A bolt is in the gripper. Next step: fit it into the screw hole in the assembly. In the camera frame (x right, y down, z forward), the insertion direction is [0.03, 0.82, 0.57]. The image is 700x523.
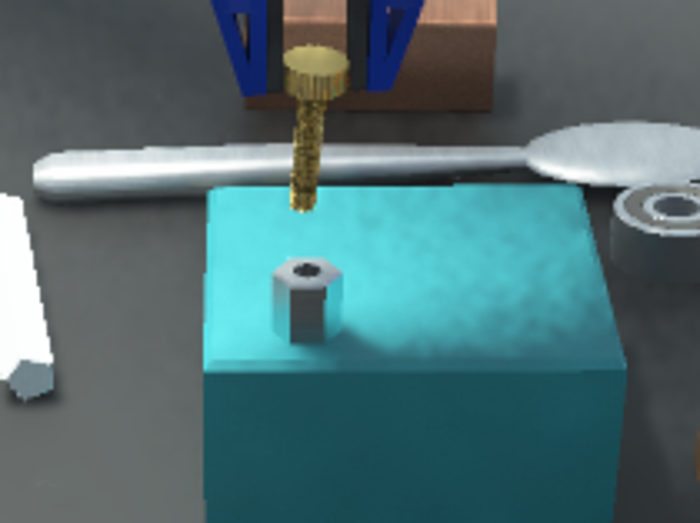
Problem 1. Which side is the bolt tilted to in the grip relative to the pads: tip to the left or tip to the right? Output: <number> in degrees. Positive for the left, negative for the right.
4
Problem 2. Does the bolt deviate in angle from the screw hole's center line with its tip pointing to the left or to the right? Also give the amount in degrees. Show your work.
Tip at [302, 206]
20 mm back along its center line: [314, 81]
If it were straight, that would be at [303, 77]
The difference has a component of 10.2 px to the right
At about 7.08 px/mm, that's 10.2 / 7.08 = 1.4 mm
Its top leans asin(1.4 / 20) = 4° that way, so its tip points to the left
Final answer: left, 4°
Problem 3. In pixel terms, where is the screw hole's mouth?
[307, 270]
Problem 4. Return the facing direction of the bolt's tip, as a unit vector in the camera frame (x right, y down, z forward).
[-0.04, 0.78, 0.62]
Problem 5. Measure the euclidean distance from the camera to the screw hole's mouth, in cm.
36.4 cm
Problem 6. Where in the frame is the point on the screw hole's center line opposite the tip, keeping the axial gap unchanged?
[308, 211]
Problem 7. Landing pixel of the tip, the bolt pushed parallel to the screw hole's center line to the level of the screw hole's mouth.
[301, 265]
